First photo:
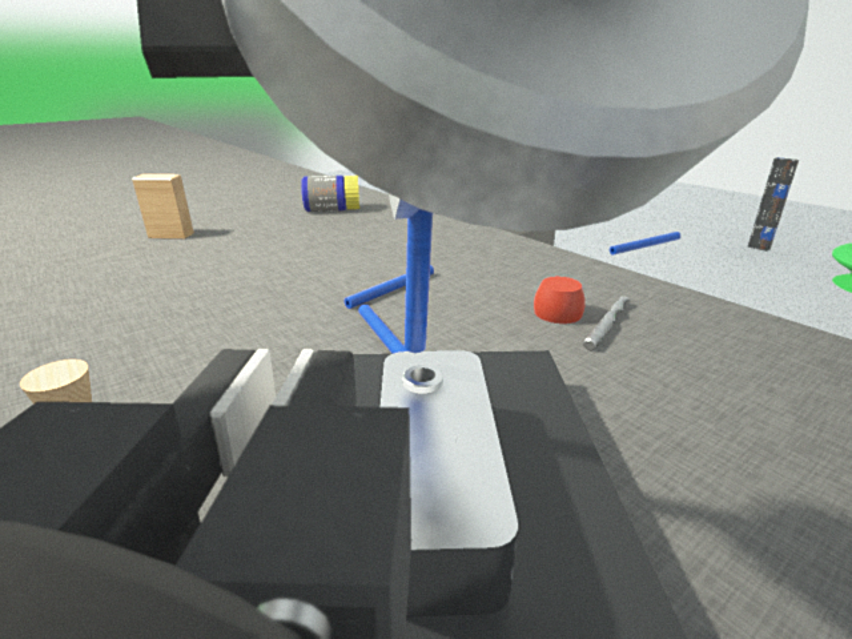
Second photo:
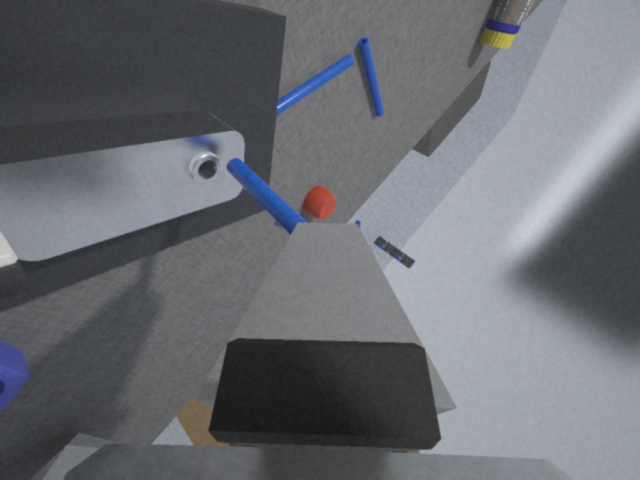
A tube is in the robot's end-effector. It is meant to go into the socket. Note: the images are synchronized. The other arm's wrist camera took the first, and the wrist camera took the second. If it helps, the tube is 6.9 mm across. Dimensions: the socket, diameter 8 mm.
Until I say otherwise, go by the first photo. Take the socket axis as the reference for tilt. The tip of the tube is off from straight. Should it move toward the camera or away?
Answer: toward
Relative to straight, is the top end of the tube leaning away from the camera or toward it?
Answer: It leans 4 degrees toward the camera.
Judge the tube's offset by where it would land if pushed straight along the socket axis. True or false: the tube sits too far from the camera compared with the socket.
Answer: True
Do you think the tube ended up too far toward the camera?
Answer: No
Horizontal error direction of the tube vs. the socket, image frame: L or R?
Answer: L
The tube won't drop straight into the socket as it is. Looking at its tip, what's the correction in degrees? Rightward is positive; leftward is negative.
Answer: +3°
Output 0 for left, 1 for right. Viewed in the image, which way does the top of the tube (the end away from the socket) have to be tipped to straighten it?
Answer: 0
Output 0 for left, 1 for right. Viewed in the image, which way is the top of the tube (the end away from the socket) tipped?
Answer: 1
